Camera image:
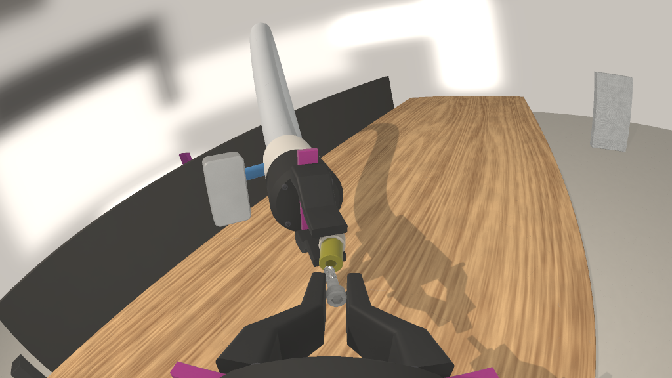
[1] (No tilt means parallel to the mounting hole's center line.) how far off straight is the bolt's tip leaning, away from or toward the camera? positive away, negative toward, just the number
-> +14°
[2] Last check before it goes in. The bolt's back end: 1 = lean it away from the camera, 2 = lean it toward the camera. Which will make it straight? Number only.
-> 1
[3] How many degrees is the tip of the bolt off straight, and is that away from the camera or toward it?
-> 14°, away from the camera
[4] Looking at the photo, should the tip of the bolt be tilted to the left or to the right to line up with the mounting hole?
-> To the right.
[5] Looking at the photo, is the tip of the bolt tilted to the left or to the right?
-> To the left.
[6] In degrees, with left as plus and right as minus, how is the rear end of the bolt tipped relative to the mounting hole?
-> -10°
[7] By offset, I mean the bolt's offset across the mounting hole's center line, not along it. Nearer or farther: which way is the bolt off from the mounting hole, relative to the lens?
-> Nearer
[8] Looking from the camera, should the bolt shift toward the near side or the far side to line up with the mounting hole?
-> Far side
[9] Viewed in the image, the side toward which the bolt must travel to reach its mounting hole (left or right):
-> Right
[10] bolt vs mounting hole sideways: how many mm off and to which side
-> 0.9 mm, left
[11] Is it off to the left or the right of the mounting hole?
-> left
